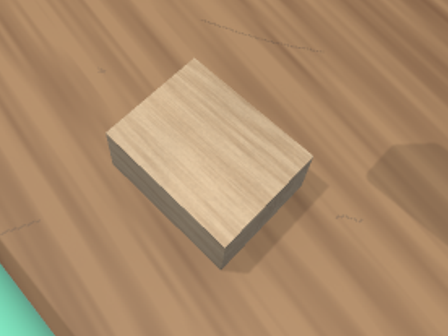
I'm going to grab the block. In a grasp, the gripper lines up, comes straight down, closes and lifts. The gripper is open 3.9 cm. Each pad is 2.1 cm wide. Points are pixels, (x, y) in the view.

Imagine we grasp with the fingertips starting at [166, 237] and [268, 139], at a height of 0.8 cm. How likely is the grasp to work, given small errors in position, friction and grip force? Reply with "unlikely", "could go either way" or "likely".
could go either way
